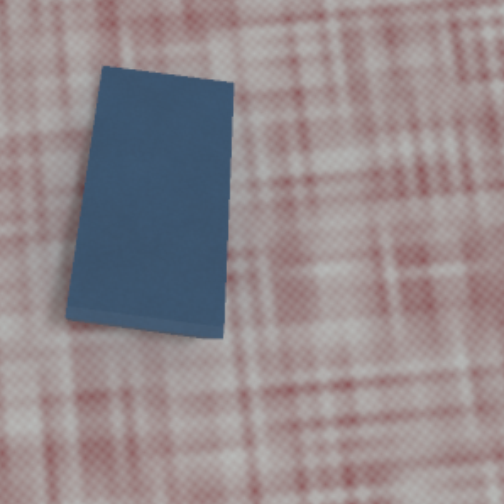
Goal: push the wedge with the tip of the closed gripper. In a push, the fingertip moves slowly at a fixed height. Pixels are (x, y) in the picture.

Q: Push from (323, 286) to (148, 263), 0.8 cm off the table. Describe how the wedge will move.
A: It slides, and turns clockwise by about 25° (seen from above).
